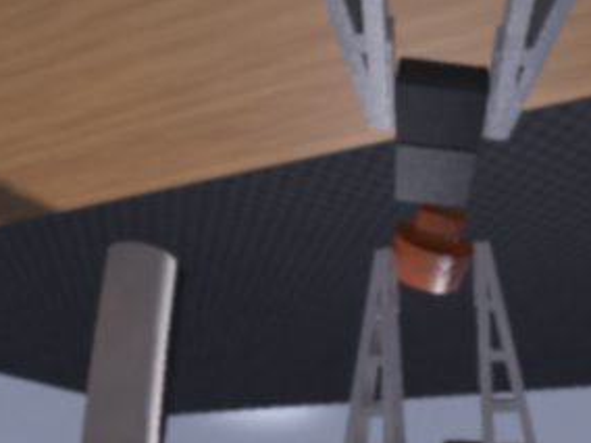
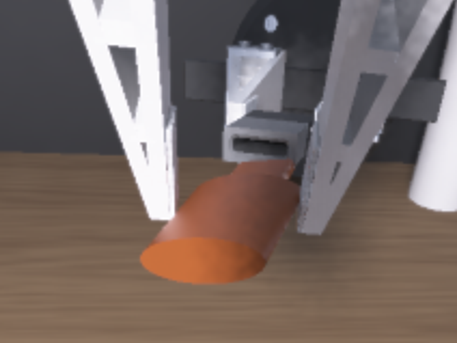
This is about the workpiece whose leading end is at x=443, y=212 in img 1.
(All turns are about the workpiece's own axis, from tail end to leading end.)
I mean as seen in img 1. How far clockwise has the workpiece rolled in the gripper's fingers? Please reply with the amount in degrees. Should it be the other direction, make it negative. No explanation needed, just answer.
14
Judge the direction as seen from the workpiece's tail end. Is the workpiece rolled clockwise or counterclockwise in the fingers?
Counterclockwise
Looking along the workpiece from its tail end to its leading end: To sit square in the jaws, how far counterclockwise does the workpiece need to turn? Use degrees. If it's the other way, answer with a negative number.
-14
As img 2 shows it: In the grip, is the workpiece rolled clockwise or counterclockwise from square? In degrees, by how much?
Counterclockwise, 14°
